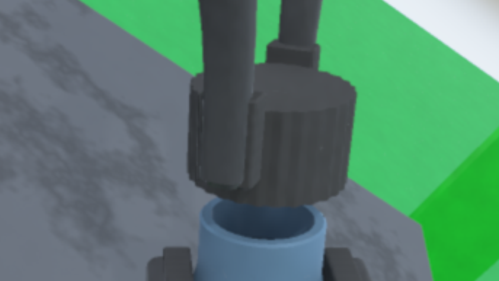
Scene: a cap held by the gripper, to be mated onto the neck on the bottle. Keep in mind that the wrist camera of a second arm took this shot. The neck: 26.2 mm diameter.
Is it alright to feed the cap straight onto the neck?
Yes. It's lined up and straight, so guide it straight on.
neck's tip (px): [262, 215]
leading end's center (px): [266, 173]
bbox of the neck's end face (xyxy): [202, 191, 324, 244]
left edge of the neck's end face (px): [202, 210]
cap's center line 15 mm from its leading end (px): [271, 103]
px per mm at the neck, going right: 4.9
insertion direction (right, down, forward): [-0.02, 0.92, 0.39]
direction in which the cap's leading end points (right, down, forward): [-0.02, 0.92, 0.39]
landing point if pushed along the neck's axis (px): [262, 215]
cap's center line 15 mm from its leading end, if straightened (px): [271, 103]
